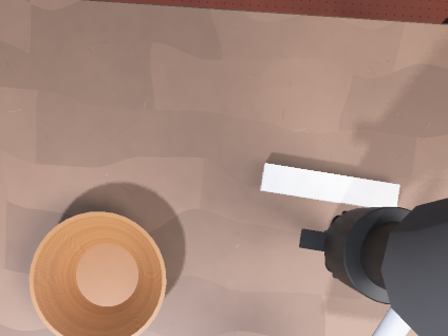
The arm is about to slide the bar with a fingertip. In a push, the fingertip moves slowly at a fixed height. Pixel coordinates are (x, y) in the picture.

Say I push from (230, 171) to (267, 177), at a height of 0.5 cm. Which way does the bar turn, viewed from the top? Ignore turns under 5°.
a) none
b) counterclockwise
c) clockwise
a
